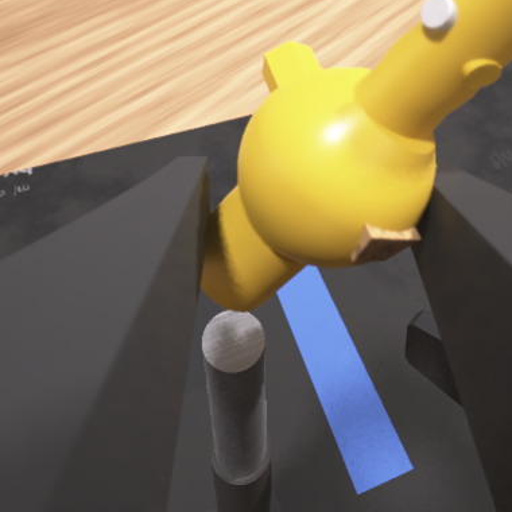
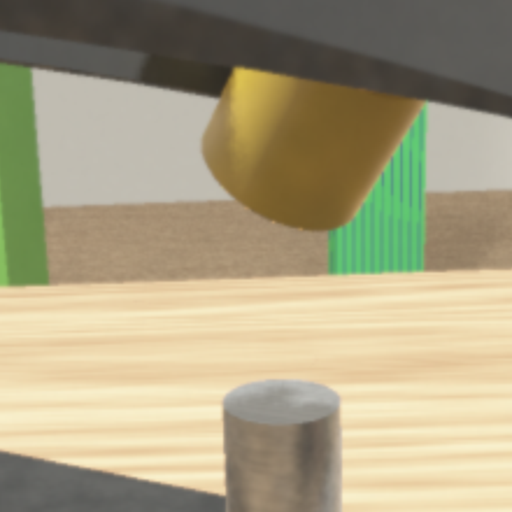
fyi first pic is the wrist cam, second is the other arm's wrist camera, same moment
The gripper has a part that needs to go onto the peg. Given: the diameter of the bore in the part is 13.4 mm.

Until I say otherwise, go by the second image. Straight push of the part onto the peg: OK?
Not yet. Tilt the part's top 25° left and 25° away from the camera, pivoting on its lower end. Then push it straight on.
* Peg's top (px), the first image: [233, 339]
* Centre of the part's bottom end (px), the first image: [229, 264]
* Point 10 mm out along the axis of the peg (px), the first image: [231, 311]
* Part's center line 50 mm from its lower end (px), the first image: [428, 75]
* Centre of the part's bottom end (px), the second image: [280, 173]
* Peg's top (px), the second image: [281, 400]
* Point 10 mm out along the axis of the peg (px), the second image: [279, 309]
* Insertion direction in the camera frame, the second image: [0.04, 0.95, 0.30]
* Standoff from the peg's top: 2.41 cm
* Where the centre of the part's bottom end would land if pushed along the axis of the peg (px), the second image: [284, 400]
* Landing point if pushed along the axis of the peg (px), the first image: [234, 338]
